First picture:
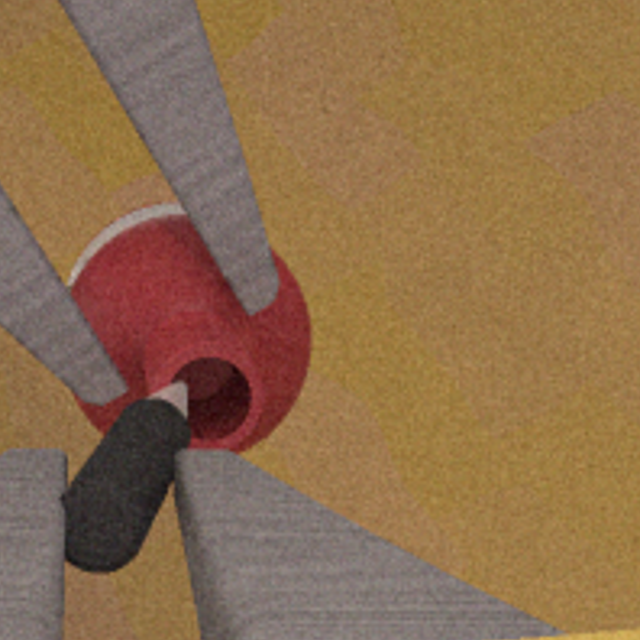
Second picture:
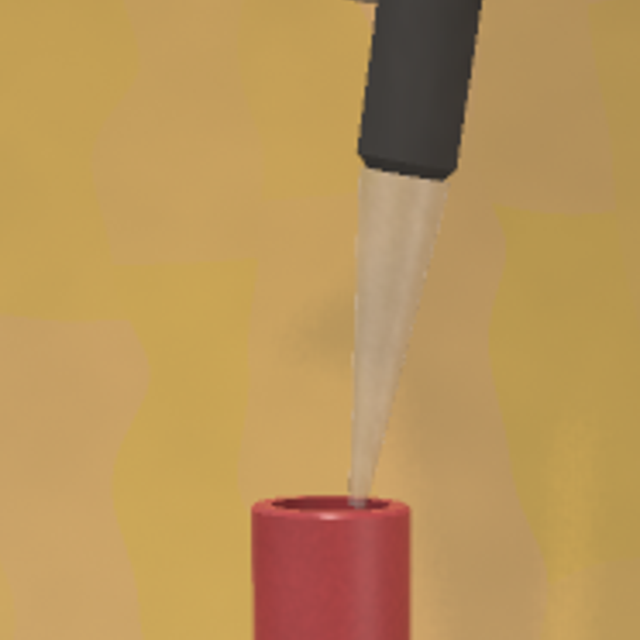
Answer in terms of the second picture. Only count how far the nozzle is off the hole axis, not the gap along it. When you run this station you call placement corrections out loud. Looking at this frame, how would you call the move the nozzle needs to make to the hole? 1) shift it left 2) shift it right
1
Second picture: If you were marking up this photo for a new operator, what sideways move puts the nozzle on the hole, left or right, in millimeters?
Left, 2.3 mm
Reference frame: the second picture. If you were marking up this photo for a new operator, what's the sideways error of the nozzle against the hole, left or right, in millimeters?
Right, 2.3 mm
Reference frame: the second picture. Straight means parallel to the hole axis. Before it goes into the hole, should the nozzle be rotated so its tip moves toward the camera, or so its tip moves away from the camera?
It should be rotated so its tip moves toward the camera.
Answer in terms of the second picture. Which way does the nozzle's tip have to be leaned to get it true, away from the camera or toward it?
Toward
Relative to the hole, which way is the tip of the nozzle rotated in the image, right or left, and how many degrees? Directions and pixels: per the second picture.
Left, 8 degrees
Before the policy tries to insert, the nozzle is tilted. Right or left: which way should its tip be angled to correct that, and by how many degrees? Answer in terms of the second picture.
Right, 8 degrees
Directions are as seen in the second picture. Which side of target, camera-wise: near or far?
Near.
